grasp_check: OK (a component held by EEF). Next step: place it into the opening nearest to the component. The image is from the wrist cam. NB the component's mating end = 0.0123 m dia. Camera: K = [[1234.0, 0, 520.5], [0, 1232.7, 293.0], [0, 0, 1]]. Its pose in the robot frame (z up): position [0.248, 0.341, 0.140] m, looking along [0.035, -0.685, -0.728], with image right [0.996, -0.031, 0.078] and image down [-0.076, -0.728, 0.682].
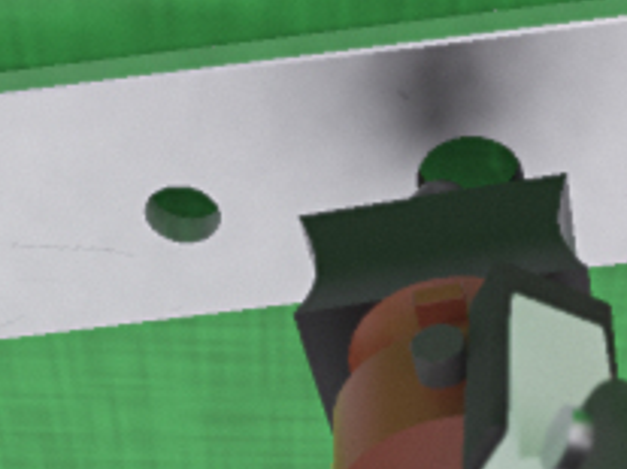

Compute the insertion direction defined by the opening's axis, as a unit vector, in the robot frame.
[0.00, 0.00, -1.00]
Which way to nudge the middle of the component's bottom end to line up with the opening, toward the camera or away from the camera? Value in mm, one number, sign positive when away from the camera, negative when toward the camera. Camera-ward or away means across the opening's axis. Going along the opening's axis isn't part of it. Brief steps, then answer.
Tip at (440, 201), opening at (470, 179)
Gap along the axis ≈ 4.6 mm
Pushed straight in, it lands at (439, 179)
Its miss has a component of 1.8 px toward the camera
Scale that way ≈ 6.07 px/mm
Offset = 1.8 / 6.07 = 0.3 mm
Answer: 0.3
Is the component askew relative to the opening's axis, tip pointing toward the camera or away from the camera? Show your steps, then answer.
If it were straight, the component would be seen about 39° from end-on
It's seen about 37° from end-on
Its rear end leans 39 - 37 = 2° toward the camera, so its tip points away from the camera
Answer: away
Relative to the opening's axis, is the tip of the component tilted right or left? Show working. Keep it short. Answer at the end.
Tip at (440, 201)
30 mm back along its center line: (455, 365)
If it were straight, that would be at (449, 372)
The difference has a component of 7.3 px right
At about 9.13 px/mm, that's 7.3 / 9.13 = 0.8 mm
Its rear end leans asin(0.8 / 30) = 2° that way, so its tip points left
Answer: left
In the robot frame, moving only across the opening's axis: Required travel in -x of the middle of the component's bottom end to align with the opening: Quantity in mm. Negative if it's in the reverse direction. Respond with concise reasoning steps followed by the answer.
Move right ≈ 4.0 mm, along [1.00, -0.02, 0.00]
Move away from the camera ≈ 0.3 mm, along [-0.02, -1.00, 0.00]
x: 4.0 × 1.0 + 0.3 × -0.02 = 4.0 mm
Answer: -4.0
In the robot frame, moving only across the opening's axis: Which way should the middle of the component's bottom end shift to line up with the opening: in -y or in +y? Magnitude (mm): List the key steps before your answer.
Move right ≈ 4.0 mm, along [1.00, -0.02, 0.00]
Move away from the camera ≈ 0.3 mm, along [-0.02, -1.00, 0.00]
y: 4.0 × -0.02 + 0.3 × -1.0 = -0.4 mm
Answer: -y, 0.4 mm
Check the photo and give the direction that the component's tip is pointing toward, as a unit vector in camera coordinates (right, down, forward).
[-0.10, -0.65, 0.75]
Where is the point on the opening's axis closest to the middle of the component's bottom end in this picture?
(472, 201)
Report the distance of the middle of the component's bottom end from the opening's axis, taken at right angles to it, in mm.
4.0 mm
